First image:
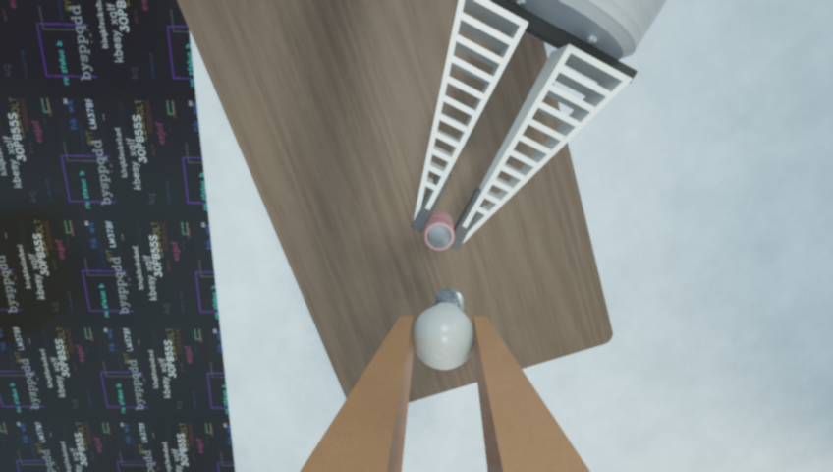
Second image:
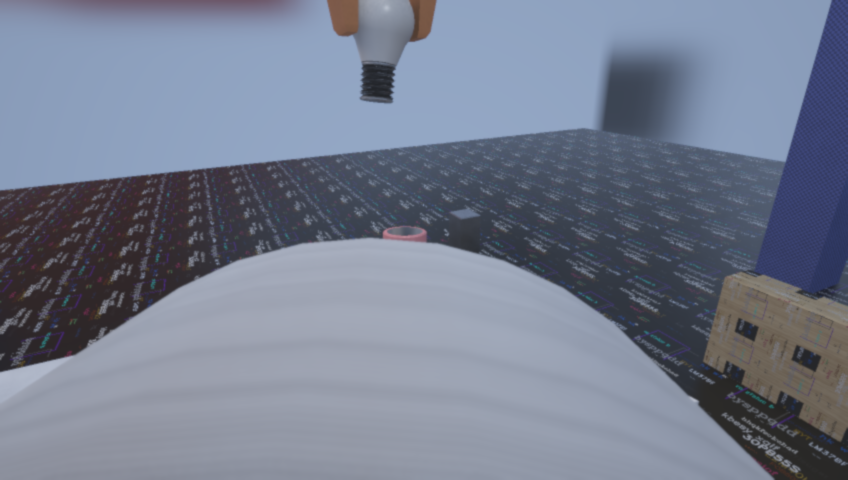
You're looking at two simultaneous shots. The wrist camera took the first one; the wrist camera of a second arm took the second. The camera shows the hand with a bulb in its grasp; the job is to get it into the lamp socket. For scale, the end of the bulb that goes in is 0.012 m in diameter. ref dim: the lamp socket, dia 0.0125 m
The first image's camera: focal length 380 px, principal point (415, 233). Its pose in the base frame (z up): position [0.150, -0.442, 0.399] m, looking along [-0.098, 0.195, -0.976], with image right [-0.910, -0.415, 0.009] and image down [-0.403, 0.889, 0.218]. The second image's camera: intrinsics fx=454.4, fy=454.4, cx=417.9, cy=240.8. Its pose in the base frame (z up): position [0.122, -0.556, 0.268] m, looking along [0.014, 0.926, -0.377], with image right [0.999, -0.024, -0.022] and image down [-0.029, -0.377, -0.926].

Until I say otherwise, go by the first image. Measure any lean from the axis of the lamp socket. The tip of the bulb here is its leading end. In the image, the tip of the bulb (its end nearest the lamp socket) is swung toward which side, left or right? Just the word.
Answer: right
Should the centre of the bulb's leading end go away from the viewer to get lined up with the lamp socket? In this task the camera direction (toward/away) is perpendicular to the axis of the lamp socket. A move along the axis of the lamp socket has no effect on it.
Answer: No
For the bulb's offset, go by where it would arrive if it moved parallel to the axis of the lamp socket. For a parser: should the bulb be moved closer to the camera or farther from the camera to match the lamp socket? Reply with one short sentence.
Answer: It should be moved closer to the camera.
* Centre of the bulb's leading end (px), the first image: (449, 300)
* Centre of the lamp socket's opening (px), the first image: (439, 236)
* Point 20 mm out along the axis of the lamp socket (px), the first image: (439, 250)
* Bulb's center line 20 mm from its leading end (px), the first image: (444, 327)
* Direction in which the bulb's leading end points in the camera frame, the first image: [0.17, -0.32, 0.93]
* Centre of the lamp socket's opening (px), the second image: (404, 231)
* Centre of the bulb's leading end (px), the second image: (376, 101)
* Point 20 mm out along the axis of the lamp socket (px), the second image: (404, 173)
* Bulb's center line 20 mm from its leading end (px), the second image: (380, 38)
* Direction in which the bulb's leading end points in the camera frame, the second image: [-0.09, 0.97, 0.21]
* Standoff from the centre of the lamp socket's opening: 43.3 mm
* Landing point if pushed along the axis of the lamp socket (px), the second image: (379, 224)
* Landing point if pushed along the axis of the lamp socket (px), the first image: (447, 260)
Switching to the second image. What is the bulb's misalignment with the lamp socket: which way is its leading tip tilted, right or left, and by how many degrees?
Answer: Left, 5 degrees
